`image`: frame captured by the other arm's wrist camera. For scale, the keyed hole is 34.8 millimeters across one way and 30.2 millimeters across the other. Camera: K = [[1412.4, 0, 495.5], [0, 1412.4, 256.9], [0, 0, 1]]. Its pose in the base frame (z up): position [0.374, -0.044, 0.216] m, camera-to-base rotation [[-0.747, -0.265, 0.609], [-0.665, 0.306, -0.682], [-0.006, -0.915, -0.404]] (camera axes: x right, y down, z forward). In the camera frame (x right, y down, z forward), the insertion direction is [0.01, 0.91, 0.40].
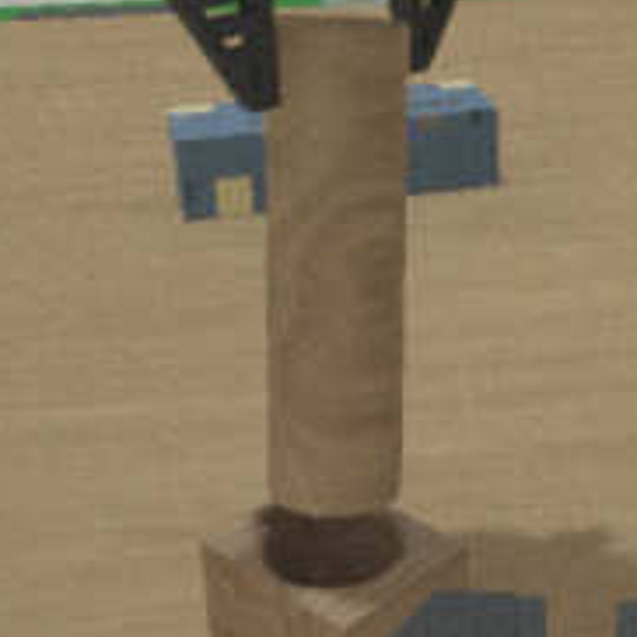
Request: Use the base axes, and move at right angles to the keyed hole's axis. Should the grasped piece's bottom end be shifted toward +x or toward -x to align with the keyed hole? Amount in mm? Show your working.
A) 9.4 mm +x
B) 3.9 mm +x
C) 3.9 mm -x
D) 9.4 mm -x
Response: Move to the right ≈ -1.1 mm, along [-0.65, -0.76, 0.00]
Move away from the viewer ≈ -6.1 mm, along [0.76, -0.65, 0.00]
x: -1.1 × -0.65 + -6.1 × 0.76 = -3.9 mm
So: C
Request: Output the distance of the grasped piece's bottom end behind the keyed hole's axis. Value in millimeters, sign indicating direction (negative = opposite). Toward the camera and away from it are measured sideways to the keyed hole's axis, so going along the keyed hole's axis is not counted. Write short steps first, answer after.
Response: Lower end at (335,487), keyed hole at (333,543)
Gap along the axis ≈ 10.3 mm
Pushed straight in, it lands at (337,527)
Its miss has a component of 16.0 px away from the viewer
Scale that way ≈ 2.64 px/mm
Offset = 16.0 / 2.64 = 6.1 mm
So: +6.1
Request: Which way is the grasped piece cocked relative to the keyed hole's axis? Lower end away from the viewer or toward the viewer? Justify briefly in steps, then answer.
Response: If it were straight, the grasped piece would be seen about 57° from end-on
It's seen about 66° from end-on
Its tail end leans 66 - 57 = 9° away from the viewer, so its lower end points toward the viewer
So: Toward
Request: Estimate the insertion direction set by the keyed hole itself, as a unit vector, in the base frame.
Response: [0.00, 0.00, -1.00]
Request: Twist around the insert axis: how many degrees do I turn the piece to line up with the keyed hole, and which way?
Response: 7°, counterclockwise
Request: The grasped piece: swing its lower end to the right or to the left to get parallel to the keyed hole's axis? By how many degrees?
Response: Right, 3 deg
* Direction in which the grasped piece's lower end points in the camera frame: [-0.03, 0.97, 0.26]
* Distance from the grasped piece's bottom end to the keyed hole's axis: 6.2 mm
